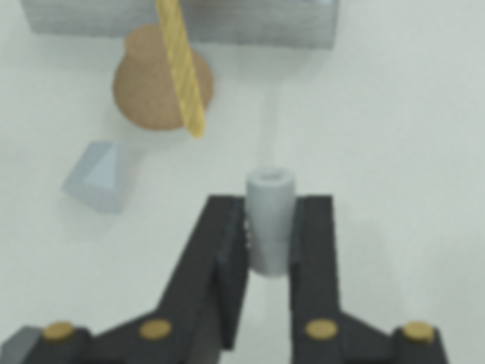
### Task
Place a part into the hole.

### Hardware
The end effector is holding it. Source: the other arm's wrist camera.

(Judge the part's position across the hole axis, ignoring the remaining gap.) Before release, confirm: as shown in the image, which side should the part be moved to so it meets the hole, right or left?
Right
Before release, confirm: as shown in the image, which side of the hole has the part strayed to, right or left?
Left
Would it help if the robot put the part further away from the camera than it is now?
No
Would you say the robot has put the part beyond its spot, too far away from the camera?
Yes
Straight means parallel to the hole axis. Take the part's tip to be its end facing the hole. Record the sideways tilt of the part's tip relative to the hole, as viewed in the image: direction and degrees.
Right, 9°
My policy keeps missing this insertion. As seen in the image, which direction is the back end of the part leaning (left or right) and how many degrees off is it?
Left, 9 degrees
